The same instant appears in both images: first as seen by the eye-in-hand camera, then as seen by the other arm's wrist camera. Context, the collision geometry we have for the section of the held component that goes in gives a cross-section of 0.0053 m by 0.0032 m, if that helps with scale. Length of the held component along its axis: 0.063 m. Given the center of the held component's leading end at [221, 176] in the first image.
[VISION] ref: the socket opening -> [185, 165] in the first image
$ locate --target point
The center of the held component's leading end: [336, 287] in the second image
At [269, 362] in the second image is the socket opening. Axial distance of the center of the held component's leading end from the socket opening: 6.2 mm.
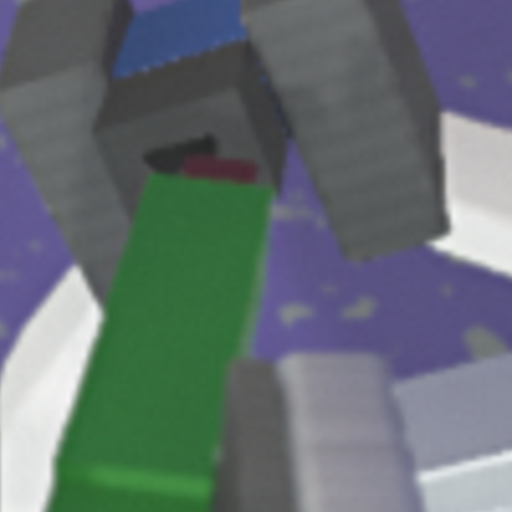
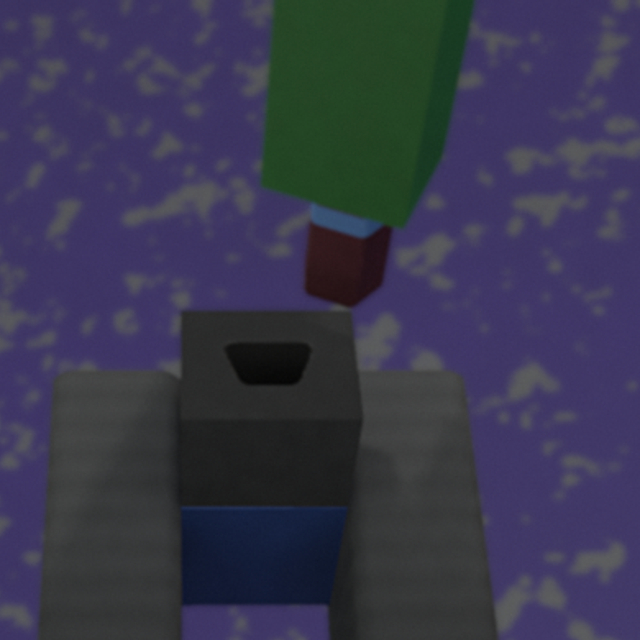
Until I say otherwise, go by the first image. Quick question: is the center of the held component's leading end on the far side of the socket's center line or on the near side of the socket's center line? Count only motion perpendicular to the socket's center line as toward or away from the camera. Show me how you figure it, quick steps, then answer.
The first image: tip at [221, 176], socket at [185, 165]
The second image: tip at [336, 287], socket at [269, 362]
Let g be the gap along the axis, d the offset away from the first image's camera, and s the offset to the right in the first image
s ≈ 2.8 mm
In the first image it looks 0.1 mm out along the axis: 0.45 g + 0.89 d - 0.02 s = 0.1
In the second image it looks 5.1 mm out along the axis: 0.66 g - 0.66 d - 0.35 s = 5.1
Solving: g = 6.2 mm, d = -3.0 mm
Answer: near side
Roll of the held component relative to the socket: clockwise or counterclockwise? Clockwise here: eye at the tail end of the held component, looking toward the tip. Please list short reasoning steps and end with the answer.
Across its tip, its midline runs from [185, 172] to [257, 180]
Matched to the socket, that would run from [188, 187] to [255, 166]
So it's rolled about 25° clockwise
Answer: clockwise
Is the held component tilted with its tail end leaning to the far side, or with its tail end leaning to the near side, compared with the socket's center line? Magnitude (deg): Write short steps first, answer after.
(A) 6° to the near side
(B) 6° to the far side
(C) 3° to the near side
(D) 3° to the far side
If it were straight, the held component would be seen about 27° from end-on
It's seen about 24° from end-on
Its tail end leans 27 - 24 = 3° to the near side, so its tip points to the far side
Answer: C
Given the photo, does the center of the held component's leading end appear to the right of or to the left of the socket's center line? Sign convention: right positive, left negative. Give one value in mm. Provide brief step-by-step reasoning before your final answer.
Tip at [221, 176], socket at [185, 165]
Gap along the axis ≈ 6.2 mm
Pushed straight in, it lands at [229, 140]
Its miss has a component of 37.0 px right
Scale that way ≈ 13.19 px/mm
Offset = 37.0 / 13.19 = 2.8 mm
Answer: +2.8
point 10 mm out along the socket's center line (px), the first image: [169, 226]
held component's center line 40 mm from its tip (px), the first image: [145, 460]
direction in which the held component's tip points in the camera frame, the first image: [0.16, -0.43, 0.89]
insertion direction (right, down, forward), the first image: [0.15, -0.48, 0.87]
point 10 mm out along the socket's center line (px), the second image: [278, 252]
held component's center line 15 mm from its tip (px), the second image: [365, 78]
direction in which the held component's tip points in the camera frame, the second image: [-0.02, 0.62, 0.79]
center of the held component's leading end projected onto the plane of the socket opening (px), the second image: [327, 352]
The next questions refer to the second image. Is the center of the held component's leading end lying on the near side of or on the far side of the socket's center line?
far side
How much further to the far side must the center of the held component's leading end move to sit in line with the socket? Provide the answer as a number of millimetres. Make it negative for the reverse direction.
-1.4
